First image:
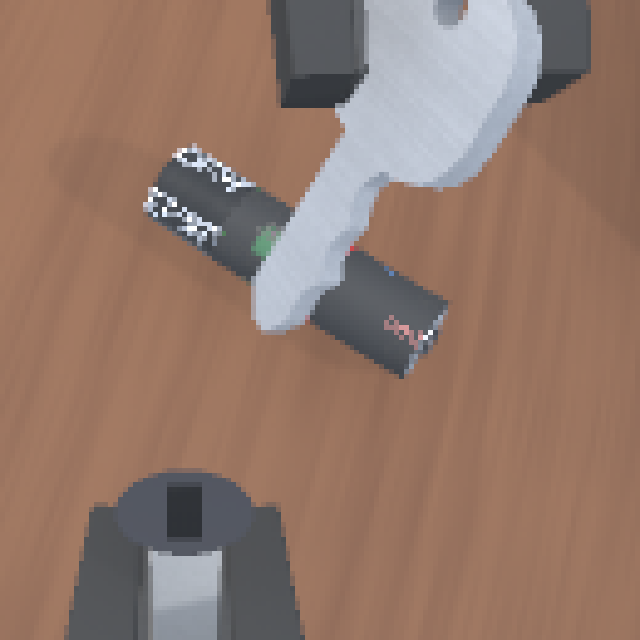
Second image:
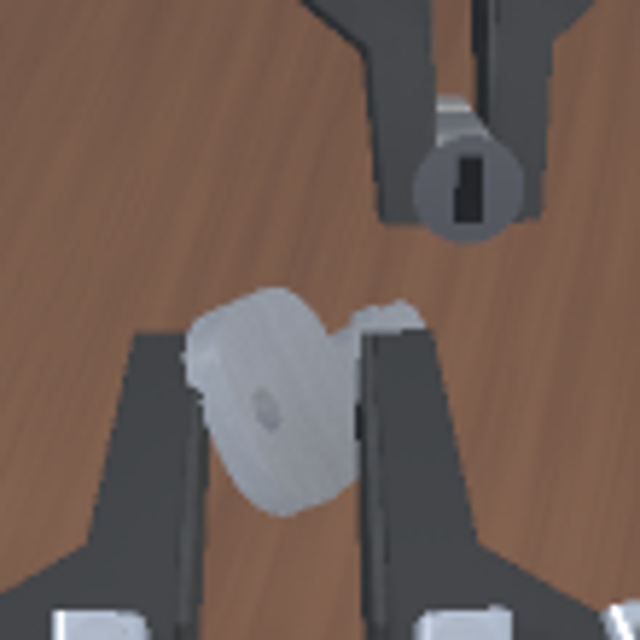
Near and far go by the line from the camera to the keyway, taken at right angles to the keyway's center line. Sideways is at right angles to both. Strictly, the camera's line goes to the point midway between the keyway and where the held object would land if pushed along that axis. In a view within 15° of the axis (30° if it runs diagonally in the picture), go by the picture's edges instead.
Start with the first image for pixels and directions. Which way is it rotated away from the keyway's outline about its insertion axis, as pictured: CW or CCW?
CCW
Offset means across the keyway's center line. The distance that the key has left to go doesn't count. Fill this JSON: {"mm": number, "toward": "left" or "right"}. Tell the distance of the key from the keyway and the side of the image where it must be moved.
{"mm": 8.0, "toward": "left"}
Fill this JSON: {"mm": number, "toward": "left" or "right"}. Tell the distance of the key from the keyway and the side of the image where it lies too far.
{"mm": 8.0, "toward": "right"}
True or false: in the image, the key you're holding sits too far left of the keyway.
False
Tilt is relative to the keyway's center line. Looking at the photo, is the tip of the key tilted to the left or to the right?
To the left.
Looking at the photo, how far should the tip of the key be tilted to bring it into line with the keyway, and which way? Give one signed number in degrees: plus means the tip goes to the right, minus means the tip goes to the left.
27°
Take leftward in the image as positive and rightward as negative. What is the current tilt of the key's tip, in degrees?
27°
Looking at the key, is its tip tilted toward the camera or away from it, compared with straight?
away
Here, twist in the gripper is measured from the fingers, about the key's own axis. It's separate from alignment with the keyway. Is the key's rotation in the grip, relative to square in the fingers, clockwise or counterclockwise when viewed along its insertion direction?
Counterclockwise
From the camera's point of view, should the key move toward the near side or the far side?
Toward the near side.
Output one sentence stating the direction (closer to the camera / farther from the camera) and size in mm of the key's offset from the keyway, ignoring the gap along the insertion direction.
The key is 11.8 mm farther from the camera.
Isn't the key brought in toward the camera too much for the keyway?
No
